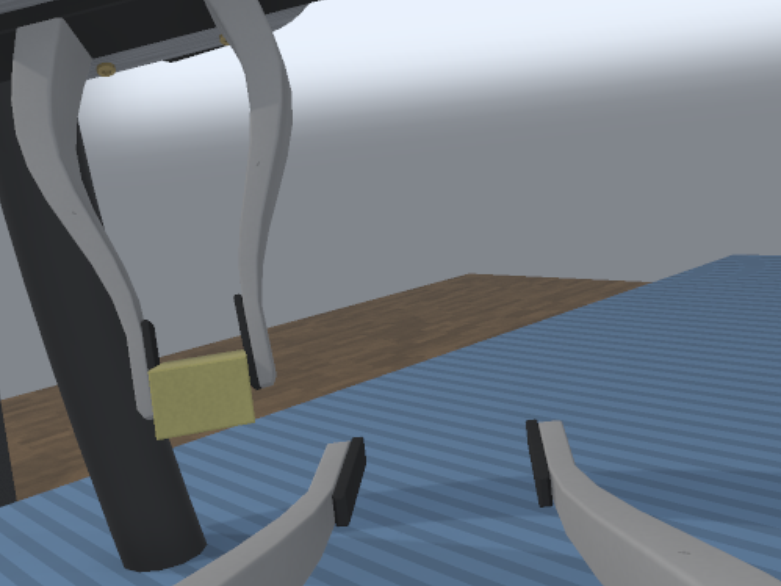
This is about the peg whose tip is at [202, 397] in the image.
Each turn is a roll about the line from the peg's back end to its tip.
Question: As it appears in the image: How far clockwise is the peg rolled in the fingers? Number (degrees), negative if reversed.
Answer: 7
